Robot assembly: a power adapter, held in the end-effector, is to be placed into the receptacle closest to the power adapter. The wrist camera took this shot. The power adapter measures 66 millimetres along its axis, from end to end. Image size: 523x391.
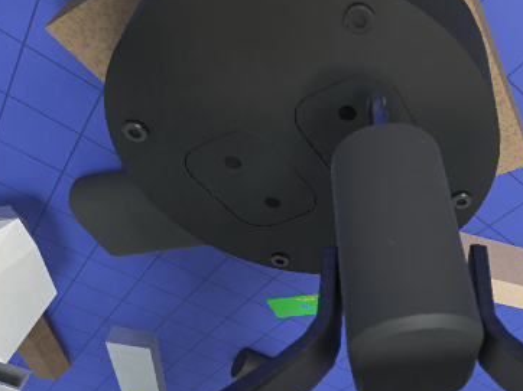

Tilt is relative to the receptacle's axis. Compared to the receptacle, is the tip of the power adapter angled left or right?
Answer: Left.

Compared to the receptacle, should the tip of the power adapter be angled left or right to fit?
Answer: Right.

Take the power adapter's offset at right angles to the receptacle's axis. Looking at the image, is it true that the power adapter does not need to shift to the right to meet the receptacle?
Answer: Yes

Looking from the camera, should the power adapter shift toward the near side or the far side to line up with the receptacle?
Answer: Far side

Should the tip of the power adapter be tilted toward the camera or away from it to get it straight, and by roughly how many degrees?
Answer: Away from the camera, 2°

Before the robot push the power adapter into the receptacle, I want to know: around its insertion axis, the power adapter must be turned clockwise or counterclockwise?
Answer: Counterclockwise
